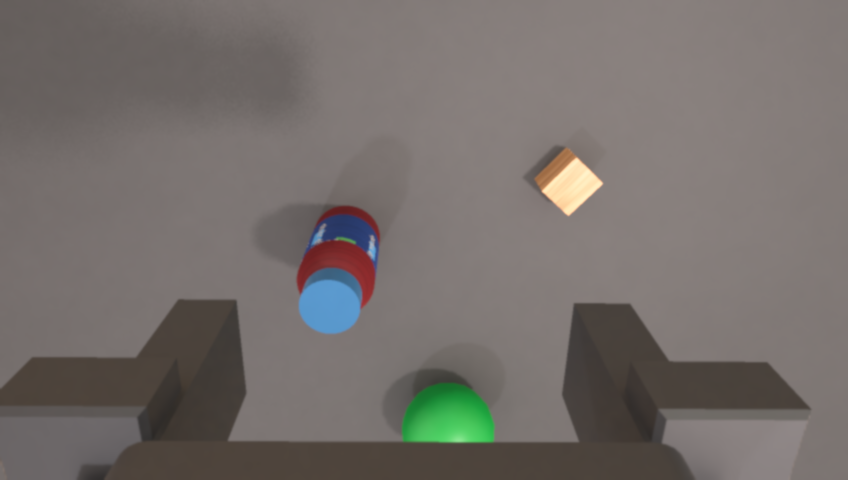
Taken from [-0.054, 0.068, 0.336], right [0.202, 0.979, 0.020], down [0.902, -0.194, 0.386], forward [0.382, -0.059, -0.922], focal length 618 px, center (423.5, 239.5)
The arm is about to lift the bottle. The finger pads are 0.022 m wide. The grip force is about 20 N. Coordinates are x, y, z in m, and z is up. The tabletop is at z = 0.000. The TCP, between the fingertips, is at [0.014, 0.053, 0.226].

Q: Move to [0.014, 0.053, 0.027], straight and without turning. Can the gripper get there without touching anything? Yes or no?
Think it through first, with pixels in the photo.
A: Path of the gripper's tip: [405, 347] to [408, 131]
Height above the table: 0.226 m to 0.027 m
Nothing is in the way.
Answer: Yes

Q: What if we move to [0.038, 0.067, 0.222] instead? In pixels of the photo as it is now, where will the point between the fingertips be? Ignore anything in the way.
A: [491, 416]

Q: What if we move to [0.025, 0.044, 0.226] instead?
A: [376, 399]

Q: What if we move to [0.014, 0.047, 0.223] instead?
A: [377, 345]

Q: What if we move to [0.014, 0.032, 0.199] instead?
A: [323, 305]
